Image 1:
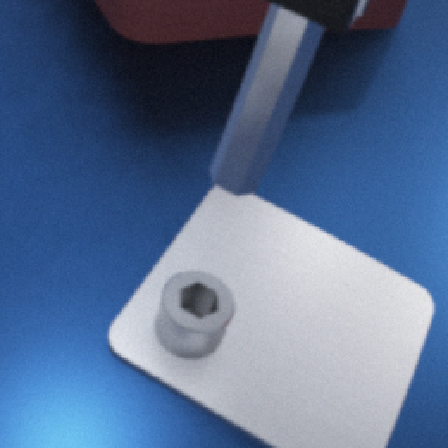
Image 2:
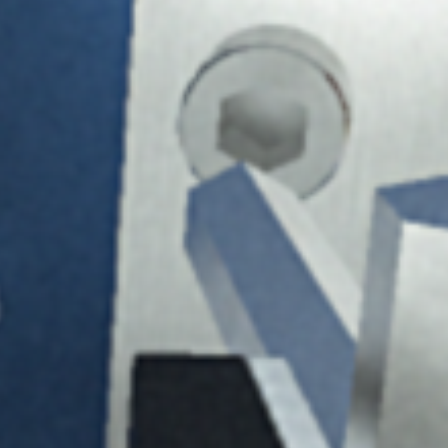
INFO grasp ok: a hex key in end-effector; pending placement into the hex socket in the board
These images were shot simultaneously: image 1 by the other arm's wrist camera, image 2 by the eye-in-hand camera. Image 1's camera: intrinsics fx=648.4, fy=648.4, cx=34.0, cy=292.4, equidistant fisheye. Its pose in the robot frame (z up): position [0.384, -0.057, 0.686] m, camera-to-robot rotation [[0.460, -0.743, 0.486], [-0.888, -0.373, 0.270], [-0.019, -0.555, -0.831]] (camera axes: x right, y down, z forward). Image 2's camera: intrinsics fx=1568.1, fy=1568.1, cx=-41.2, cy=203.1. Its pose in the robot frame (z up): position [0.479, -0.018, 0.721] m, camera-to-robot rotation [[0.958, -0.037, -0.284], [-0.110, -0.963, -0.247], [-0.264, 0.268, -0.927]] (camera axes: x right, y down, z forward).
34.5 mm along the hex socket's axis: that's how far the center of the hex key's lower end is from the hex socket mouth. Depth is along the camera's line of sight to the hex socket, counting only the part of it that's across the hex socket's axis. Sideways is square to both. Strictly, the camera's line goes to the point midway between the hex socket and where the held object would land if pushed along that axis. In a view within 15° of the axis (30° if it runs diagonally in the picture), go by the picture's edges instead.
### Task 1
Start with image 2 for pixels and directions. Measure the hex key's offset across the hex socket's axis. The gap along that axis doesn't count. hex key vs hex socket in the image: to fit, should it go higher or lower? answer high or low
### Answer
low
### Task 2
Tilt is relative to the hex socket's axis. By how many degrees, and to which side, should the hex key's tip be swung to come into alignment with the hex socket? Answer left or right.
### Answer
16 degrees, right
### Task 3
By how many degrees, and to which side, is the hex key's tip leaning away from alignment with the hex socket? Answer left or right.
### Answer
16 degrees, left
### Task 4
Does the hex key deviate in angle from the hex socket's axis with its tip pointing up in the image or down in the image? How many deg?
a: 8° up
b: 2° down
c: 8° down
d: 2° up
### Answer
d
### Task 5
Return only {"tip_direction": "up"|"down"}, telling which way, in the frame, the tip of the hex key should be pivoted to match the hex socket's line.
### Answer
{"tip_direction": "down"}
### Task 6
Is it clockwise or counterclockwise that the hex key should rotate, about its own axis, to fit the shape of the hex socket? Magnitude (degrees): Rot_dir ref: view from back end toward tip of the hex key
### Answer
0°
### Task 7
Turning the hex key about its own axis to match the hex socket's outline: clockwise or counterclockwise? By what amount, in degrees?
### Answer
0°
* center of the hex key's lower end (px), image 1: (231, 184)
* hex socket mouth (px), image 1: (199, 299)
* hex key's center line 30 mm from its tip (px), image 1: (293, 28)
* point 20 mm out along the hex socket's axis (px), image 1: (218, 242)
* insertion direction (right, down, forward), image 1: [0.02, 0.56, 0.83]
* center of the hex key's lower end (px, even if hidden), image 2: (236, 216)
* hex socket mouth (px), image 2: (262, 128)
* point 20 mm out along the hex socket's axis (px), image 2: (241, 181)
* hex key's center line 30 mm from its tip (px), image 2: (329, 386)
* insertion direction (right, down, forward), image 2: [0.26, -0.27, 0.93]
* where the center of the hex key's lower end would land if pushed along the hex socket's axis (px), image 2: (272, 117)
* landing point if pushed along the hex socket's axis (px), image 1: (196, 294)
